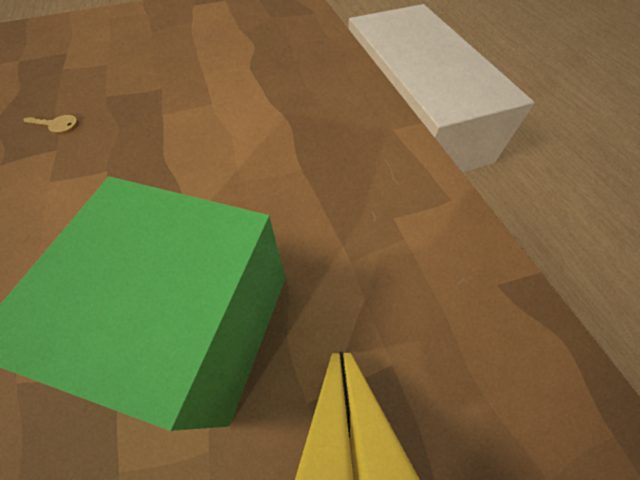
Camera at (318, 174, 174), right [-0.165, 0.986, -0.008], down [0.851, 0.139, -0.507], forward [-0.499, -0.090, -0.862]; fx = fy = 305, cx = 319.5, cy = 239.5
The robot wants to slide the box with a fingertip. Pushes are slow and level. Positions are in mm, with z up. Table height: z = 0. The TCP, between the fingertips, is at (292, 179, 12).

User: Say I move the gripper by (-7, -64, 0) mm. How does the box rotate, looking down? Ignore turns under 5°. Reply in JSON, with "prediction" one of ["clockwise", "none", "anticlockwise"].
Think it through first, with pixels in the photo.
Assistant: The push goes from (341, 362) to (223, 327).
In the photo, it goes mostly left.
The center of mass is at (170, 304). Projected to the push's height, it's at (187, 317).
The push's line passes through the center of mass.
Pushing left, through the center of mass, slides it with almost no turn.
Answer: {"prediction": "none"}
